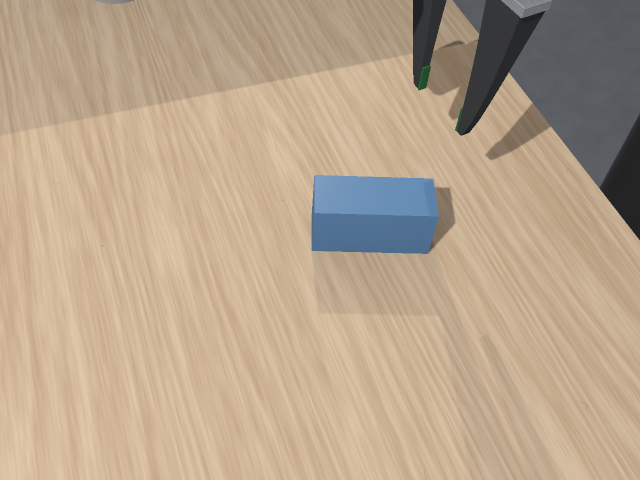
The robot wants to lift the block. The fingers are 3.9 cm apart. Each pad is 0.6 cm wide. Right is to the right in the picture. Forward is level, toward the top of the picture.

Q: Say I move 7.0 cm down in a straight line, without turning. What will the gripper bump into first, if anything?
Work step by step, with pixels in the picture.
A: Path of the gripper's tip: [440, 108] to [421, 184]
Height above the table: 7.8 cm to 0.8 cm
Nothing is in the way.
Answer: Nothing
